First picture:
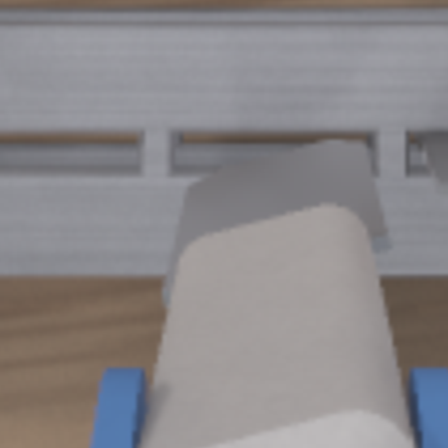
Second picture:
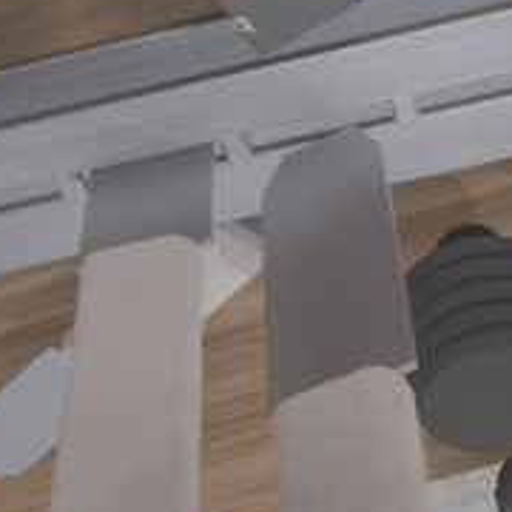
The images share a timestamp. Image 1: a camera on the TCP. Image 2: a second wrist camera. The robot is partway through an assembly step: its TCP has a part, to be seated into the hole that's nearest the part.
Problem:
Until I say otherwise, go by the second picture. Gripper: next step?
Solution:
Twist the part 14° clockwise, as seen from its rear end. Then guide it straight in.
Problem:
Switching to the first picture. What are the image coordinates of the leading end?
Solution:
(277, 156)
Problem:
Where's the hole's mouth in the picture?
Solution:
(274, 153)
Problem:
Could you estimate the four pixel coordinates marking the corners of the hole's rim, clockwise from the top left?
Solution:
(174, 133), (374, 133), (375, 172), (173, 172)
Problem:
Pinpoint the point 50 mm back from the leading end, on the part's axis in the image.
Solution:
(277, 264)
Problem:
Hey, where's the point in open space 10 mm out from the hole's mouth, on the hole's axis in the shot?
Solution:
(274, 170)
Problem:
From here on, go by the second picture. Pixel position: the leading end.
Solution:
(319, 142)
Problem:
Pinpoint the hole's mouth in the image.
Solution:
(320, 130)
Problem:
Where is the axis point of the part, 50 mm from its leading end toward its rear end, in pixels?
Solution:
(341, 380)
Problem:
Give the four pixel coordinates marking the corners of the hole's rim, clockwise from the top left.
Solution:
(244, 137), (389, 103), (395, 124), (252, 157)
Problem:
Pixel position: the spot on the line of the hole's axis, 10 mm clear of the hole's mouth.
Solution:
(323, 169)
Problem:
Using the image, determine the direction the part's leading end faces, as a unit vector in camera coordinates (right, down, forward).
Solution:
[-0.09, -0.64, 0.76]
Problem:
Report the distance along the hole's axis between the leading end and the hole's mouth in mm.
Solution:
2.6 mm
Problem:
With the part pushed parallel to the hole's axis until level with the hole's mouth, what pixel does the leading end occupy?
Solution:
(318, 132)
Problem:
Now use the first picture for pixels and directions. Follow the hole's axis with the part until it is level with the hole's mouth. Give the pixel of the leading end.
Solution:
(277, 151)
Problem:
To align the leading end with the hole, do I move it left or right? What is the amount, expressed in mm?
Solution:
Left, 0.4 mm
